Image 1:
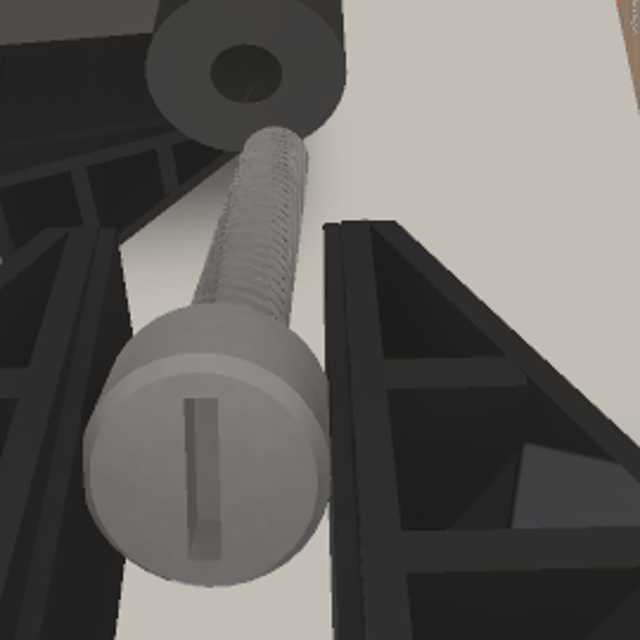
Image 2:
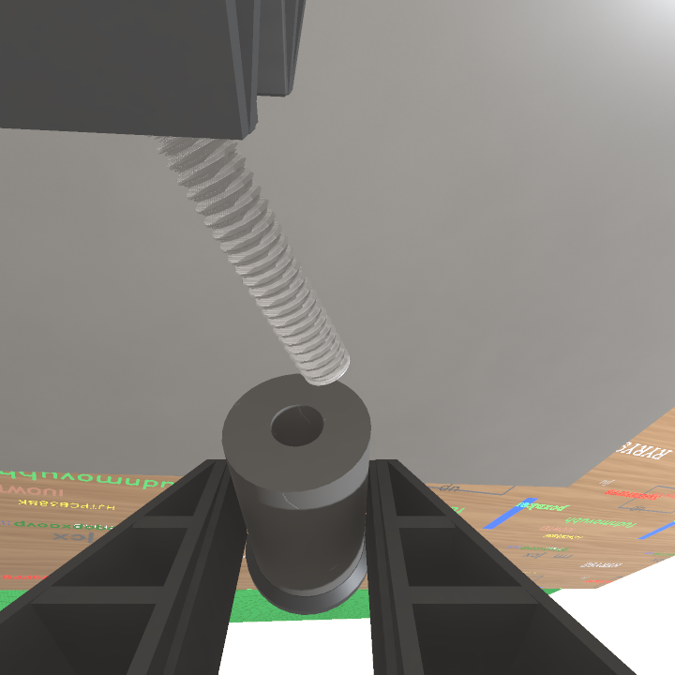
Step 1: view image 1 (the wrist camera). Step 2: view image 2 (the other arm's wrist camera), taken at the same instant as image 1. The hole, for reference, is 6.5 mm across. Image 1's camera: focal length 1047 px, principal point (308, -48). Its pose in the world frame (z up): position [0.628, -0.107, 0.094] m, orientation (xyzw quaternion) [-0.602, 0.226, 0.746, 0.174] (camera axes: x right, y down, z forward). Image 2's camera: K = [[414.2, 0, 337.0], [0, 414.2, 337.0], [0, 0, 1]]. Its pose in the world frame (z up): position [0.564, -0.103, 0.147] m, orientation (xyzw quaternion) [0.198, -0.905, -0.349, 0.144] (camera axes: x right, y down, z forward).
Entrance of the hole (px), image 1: (246, 74)
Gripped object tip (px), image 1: (275, 158)
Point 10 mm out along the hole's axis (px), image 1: (240, 146)
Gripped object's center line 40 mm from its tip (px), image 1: (214, 427)
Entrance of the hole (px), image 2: (297, 424)
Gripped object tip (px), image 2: (327, 367)
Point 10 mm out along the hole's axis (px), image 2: (290, 364)
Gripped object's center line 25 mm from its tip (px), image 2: (206, 160)
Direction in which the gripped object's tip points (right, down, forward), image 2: [0.38, 0.71, 0.59]
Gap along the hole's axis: 7.2 mm
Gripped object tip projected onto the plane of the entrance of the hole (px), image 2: (328, 409)
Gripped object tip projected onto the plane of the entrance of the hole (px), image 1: (277, 106)
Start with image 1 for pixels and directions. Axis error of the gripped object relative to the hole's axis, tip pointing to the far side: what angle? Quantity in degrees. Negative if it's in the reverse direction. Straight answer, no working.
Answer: 21
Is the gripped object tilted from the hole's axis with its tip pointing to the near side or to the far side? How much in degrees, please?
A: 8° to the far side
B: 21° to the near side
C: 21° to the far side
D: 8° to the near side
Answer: C
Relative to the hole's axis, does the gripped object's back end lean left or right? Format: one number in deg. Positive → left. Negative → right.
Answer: 4
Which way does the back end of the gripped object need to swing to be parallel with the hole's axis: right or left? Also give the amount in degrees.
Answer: Right, 4°
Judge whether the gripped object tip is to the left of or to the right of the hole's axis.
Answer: Right
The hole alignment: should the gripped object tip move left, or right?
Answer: Left
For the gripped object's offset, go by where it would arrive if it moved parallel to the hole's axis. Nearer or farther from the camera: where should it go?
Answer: nearer
